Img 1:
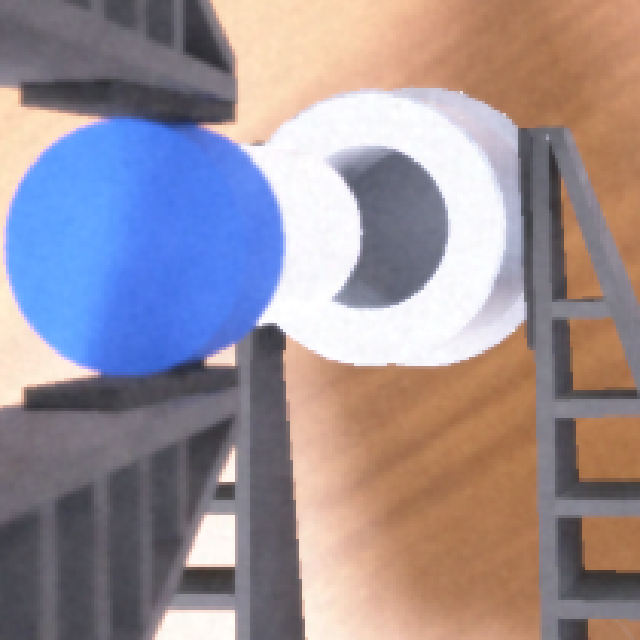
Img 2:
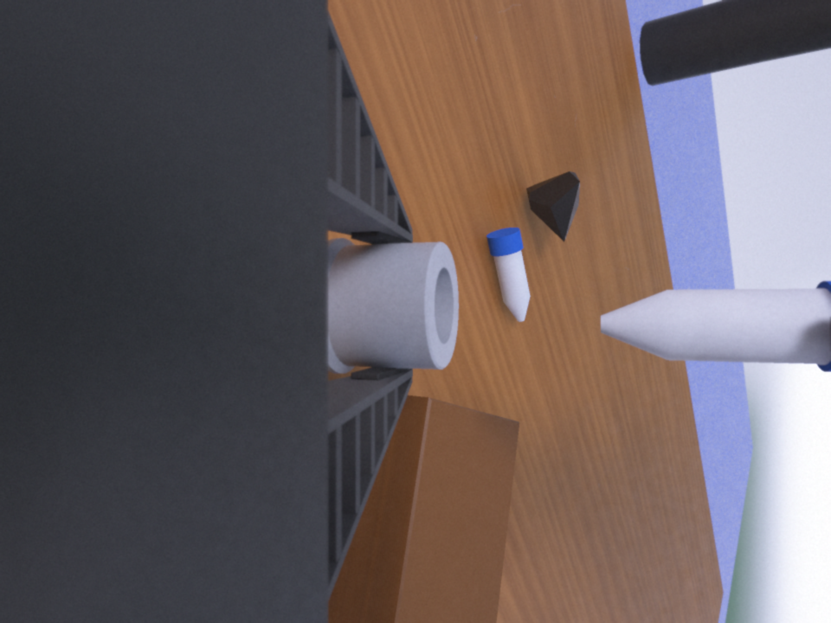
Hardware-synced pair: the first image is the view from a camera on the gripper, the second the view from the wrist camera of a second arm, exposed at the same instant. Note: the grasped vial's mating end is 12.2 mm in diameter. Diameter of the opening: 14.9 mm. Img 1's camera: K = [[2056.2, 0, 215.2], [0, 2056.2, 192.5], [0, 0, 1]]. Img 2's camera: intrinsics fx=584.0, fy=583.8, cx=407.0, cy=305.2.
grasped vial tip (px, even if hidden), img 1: [318, 228]
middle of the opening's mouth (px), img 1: [367, 227]
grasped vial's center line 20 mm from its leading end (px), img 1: [239, 235]
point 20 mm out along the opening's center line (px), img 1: [307, 227]
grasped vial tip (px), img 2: [600, 324]
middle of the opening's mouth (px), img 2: [444, 305]
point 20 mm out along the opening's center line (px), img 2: [550, 305]
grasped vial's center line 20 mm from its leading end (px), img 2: [726, 325]
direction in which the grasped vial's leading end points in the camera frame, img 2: [-0.94, 0.00, 0.33]
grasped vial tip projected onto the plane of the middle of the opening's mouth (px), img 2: [444, 322]
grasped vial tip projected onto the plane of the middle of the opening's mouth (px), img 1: [403, 227]
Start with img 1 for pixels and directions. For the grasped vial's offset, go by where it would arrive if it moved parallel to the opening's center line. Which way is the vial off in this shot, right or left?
It's off to the right.
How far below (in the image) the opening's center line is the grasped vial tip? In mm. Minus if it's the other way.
0
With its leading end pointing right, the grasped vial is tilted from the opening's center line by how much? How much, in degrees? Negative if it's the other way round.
-0.1
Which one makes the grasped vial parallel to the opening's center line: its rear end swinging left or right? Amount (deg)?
0.1° left
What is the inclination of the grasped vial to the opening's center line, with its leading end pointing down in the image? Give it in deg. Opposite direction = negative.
-1.3
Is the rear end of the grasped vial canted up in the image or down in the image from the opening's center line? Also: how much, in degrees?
1.3° down
